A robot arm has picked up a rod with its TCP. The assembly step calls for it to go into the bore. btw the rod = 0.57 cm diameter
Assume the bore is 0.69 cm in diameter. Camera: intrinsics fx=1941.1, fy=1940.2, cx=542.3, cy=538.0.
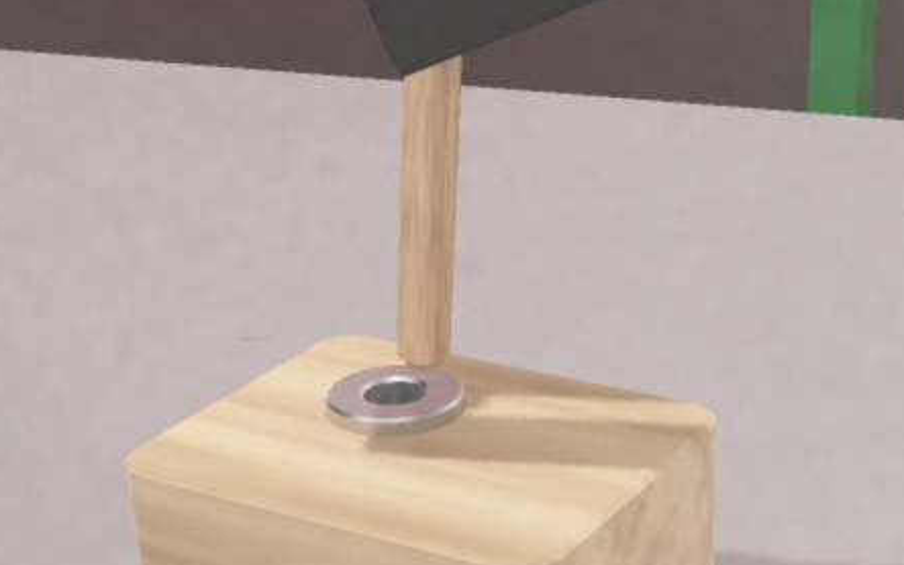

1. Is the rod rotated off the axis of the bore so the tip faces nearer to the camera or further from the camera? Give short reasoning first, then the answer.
If it were straight, the rod would be seen about 67° from end-on
It's seen about 65° from end-on
Its tail end leans 67 - 65 = 2° nearer to the camera, so its tip points further from the camera
Answer: further
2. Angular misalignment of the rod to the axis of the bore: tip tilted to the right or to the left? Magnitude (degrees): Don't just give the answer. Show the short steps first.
Tip at [422, 360]
20 mm back along its center line: [428, 182]
If it were straight, that would be at [411, 179]
The difference has a component of 17.1 px to the right
At about 9.82 px/mm, that's 17.1 / 9.82 = 1.7 mm
Its tail end leans asin(1.7 / 20) = 5° that way, so its tip points to the left
Answer: left, 5 degrees
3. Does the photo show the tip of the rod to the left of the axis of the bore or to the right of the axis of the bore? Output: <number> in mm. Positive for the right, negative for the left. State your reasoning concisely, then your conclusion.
Tip at [422, 360], bore at [394, 390]
Gap along the axis ≈ 3.7 mm
Pushed straight in, it lands at [424, 392]
Its miss has a component of 30.0 px to the right
Scale that way ≈ 9.27 px/mm
Offset = 30.0 / 9.27 = 3.2 mm
Answer: 3.2
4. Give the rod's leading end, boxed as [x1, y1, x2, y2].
[404, 353, 441, 368]
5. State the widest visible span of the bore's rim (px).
64 px
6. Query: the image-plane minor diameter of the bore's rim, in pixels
25 px
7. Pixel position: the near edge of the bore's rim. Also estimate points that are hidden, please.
[395, 403]
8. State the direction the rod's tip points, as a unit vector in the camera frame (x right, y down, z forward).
[-0.06, 0.86, 0.50]
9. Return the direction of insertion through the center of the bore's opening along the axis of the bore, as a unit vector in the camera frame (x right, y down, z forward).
[0.03, 0.88, 0.47]
